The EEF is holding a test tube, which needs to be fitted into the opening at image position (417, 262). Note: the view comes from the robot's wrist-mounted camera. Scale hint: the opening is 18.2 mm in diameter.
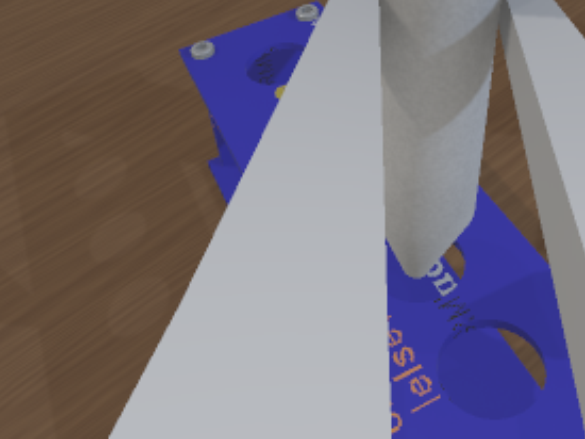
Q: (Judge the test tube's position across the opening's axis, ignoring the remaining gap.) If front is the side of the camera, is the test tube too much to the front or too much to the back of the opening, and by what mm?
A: Too much to the front, 11.5 mm.
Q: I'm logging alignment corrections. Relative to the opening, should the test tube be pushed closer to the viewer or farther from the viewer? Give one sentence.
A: It should be pushed farther from the viewer.
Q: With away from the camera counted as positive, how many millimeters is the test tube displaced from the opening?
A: -11.5 mm
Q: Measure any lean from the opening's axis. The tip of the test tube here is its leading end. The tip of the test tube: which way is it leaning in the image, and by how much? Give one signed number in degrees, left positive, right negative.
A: 8°
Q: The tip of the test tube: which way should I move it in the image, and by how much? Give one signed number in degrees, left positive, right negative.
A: -8°
